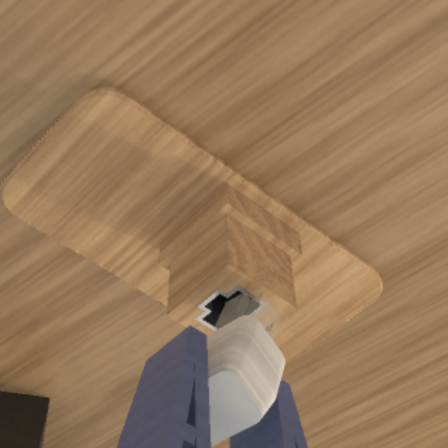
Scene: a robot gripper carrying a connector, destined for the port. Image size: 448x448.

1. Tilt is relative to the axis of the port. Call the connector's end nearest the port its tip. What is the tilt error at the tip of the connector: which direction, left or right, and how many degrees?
Right, 13°
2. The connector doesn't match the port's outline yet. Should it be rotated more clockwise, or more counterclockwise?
It should be rotated more counterclockwise.
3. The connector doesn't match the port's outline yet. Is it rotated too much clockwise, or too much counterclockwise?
It's rotated too much clockwise.
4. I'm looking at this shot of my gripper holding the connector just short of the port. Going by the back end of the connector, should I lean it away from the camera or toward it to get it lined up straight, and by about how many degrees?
Away from the camera, 19°
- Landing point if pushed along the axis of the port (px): (250, 307)
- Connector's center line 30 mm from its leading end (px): (217, 402)
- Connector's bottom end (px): (250, 317)
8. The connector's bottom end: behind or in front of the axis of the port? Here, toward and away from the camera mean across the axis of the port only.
In front
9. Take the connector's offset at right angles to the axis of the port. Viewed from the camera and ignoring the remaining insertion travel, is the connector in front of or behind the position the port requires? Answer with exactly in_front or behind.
in_front
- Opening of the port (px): (231, 311)
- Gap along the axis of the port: 3 mm
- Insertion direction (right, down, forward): [0.00, -0.53, 0.85]
